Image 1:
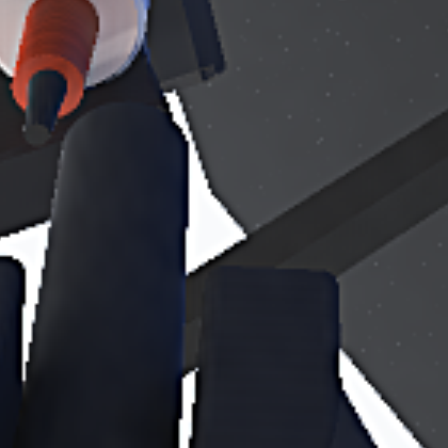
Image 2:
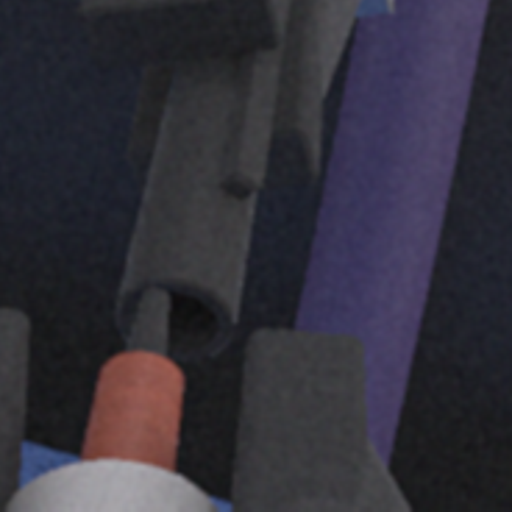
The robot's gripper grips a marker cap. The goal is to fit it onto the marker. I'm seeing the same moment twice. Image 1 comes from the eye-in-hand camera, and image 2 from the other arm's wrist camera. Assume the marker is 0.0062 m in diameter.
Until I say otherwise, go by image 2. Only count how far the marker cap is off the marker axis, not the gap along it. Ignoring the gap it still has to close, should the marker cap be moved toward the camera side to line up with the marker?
Yes

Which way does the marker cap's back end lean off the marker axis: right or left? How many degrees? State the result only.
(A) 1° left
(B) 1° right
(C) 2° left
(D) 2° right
D

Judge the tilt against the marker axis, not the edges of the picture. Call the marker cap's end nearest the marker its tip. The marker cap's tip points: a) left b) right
a
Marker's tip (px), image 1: (36, 134)
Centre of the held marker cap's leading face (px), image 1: (126, 155)
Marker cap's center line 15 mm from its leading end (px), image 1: (113, 286)
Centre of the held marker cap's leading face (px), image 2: (174, 323)
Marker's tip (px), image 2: (155, 296)
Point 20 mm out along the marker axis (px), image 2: (186, 112)
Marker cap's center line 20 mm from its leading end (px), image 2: (210, 145)
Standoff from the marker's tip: 3.4 mm
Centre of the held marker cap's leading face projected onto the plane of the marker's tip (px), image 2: (169, 359)
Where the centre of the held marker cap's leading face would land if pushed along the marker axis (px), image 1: (129, 130)

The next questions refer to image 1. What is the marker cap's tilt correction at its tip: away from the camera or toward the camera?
The tip needs 2° away from the camera.

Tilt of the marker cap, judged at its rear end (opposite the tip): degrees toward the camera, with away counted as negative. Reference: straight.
-2°
